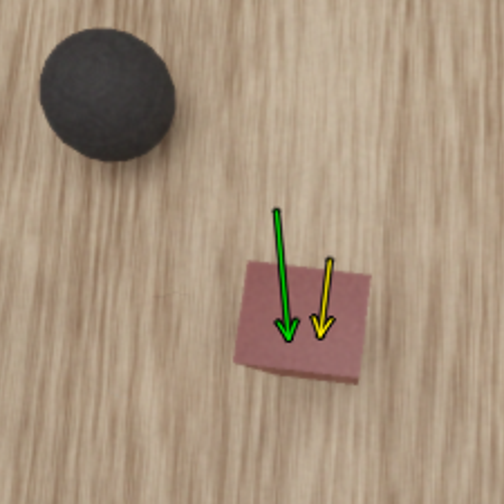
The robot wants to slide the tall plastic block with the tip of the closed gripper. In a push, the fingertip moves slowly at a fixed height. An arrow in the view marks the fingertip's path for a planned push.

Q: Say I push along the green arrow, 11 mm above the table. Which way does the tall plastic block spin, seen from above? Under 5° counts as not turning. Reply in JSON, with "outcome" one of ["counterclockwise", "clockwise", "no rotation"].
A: {"outcome": "counterclockwise"}
